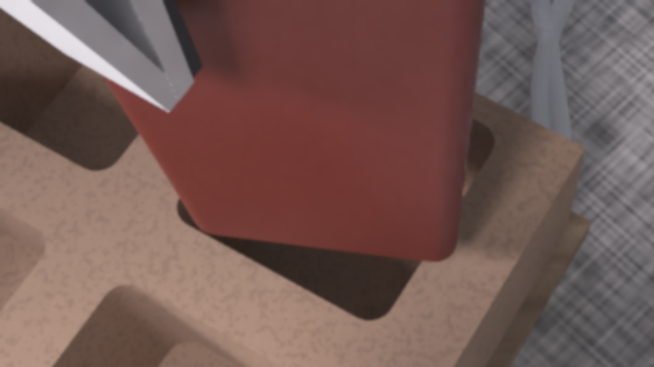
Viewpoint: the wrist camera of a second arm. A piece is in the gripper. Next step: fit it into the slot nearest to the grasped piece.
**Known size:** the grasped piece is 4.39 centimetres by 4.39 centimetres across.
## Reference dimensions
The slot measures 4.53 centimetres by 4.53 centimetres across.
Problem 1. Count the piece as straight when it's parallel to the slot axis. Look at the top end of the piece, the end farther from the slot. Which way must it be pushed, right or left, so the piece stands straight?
Left

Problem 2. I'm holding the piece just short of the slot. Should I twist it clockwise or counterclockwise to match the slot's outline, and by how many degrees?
Clockwise, 24 degrees.

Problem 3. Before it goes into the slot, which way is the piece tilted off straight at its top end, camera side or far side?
Camera side

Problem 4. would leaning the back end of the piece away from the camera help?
yes

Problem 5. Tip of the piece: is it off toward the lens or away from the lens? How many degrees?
Away from the lens, 3°

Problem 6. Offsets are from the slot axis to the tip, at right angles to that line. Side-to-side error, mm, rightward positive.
3 mm

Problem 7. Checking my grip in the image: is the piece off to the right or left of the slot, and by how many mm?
Right, 3 mm

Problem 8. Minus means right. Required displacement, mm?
3 mm
